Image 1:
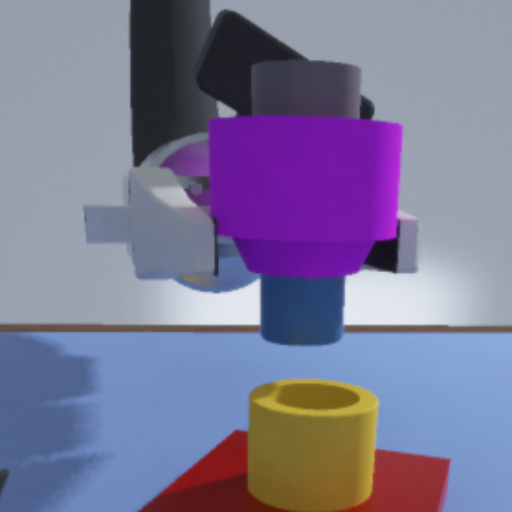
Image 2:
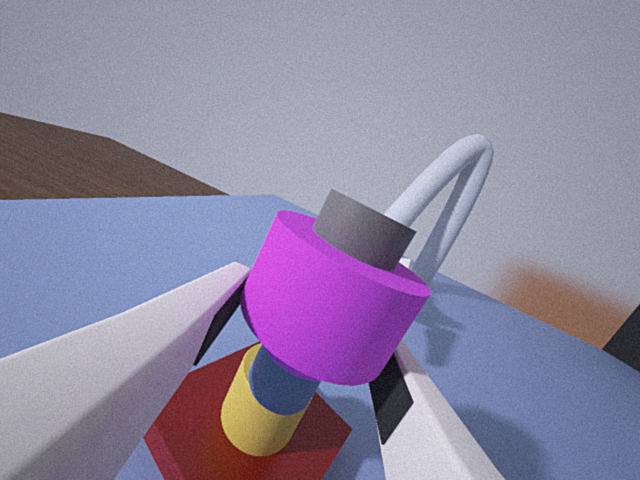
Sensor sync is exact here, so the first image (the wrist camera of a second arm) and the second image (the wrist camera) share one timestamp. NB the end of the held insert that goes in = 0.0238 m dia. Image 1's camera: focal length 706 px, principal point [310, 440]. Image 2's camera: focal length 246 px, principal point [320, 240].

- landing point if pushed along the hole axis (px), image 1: [300, 376]
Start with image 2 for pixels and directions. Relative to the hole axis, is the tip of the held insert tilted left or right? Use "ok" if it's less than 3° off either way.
ok
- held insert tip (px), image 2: [279, 383]
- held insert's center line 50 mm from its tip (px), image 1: [305, 148]
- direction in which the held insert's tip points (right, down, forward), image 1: [-0.02, 0.94, 0.35]
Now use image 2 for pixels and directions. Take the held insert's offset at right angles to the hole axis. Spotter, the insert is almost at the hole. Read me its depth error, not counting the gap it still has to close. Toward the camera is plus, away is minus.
+19 mm
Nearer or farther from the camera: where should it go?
farther
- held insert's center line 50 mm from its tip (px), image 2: [344, 262]
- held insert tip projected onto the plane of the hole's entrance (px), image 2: [267, 407]
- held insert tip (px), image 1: [301, 337]
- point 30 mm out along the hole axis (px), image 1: [319, 281]
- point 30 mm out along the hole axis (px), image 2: [308, 314]
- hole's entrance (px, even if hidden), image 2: [281, 370]
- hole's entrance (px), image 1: [313, 395]
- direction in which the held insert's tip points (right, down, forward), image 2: [-0.44, 0.87, 0.21]
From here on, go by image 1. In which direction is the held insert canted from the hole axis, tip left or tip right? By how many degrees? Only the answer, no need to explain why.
right, 1°
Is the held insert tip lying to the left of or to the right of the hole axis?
left
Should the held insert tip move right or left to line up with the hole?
right
